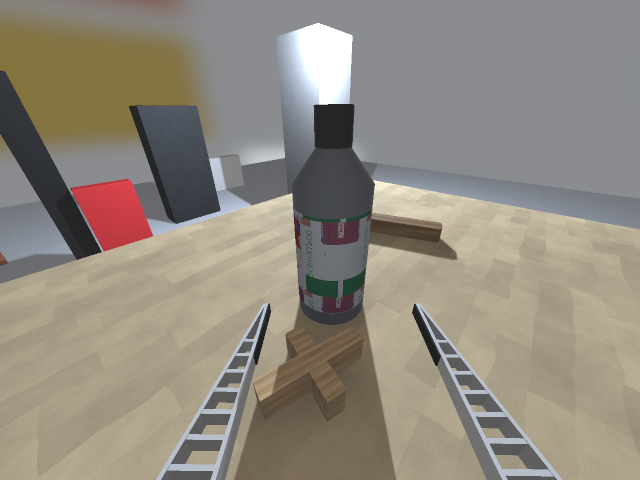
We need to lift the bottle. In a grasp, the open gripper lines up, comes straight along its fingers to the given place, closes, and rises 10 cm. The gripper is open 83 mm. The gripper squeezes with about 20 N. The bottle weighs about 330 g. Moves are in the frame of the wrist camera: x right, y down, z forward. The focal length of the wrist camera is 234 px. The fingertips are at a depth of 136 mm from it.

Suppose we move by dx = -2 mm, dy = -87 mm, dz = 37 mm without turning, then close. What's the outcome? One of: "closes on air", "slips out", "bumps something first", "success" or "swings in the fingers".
slips out
